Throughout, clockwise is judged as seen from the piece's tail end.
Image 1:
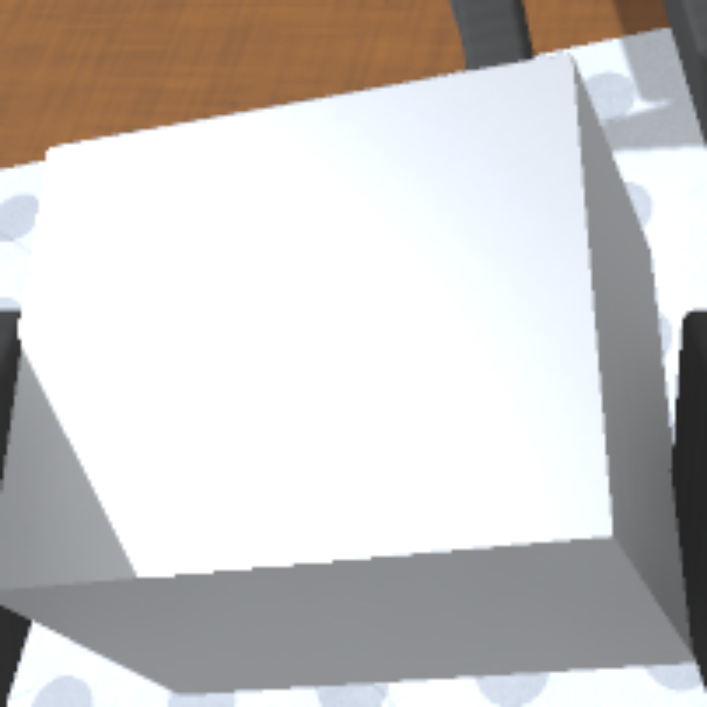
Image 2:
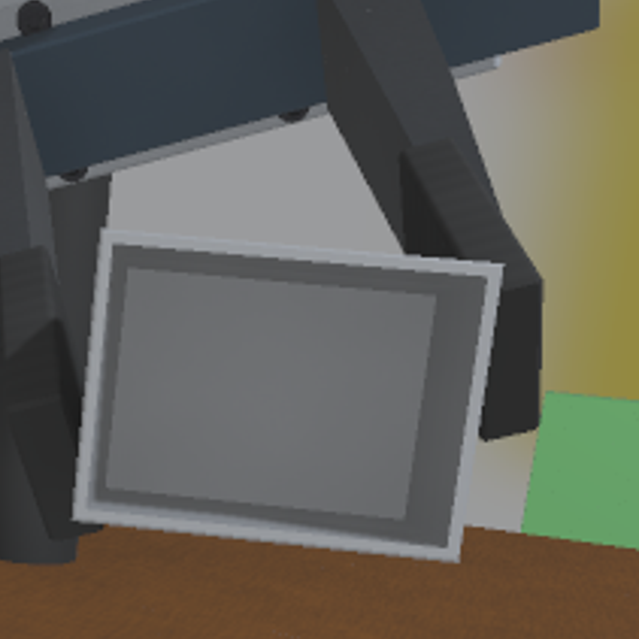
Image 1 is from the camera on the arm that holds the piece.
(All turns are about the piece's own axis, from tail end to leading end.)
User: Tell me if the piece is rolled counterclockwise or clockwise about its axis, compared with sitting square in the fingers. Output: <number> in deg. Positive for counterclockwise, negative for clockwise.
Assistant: 19.3
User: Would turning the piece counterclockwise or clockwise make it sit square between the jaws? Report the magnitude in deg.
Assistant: 19.3 degrees clockwise
